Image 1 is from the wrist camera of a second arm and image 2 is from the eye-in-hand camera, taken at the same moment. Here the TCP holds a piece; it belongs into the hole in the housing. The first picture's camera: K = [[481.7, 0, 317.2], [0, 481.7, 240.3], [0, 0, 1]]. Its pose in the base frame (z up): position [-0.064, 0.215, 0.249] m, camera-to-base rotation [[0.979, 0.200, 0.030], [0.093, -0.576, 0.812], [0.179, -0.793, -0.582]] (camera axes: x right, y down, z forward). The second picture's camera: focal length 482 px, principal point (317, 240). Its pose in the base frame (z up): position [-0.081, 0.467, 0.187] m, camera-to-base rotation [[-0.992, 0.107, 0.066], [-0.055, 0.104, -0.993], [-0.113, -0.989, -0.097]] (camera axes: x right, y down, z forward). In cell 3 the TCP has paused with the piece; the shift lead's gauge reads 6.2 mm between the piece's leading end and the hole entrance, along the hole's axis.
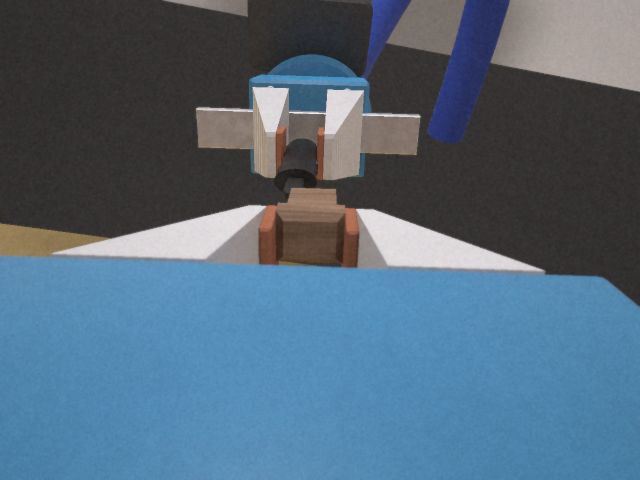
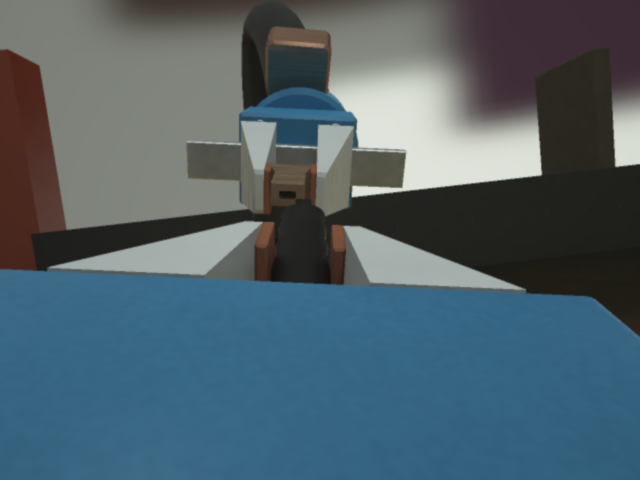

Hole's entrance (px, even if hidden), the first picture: (313, 203)
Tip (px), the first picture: (292, 196)
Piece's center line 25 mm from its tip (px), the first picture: (297, 173)
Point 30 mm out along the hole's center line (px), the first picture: (316, 174)
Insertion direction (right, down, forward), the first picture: [-0.02, 0.37, -0.93]
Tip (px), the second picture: (303, 201)
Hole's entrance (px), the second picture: (287, 195)
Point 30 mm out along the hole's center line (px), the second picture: (280, 224)
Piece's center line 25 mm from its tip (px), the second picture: (302, 228)
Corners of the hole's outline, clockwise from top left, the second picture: (278, 190), (295, 191), (295, 199), (278, 198)
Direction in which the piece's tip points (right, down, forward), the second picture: [-0.01, -0.35, 0.94]
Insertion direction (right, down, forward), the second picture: [0.00, -0.34, 0.94]
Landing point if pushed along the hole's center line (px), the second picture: (304, 196)
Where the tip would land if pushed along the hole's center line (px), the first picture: (290, 203)
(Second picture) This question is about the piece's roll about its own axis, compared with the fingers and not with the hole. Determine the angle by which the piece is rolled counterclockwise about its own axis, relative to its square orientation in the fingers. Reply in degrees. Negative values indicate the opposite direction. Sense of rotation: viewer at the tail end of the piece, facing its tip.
0
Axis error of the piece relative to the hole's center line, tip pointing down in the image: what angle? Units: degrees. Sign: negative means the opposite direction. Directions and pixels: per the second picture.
-1
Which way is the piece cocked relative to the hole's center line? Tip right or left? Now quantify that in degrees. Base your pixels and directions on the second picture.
1 deg left
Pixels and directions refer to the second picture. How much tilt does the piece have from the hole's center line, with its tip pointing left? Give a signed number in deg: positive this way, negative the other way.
+1
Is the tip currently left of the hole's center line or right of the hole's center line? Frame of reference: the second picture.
Right
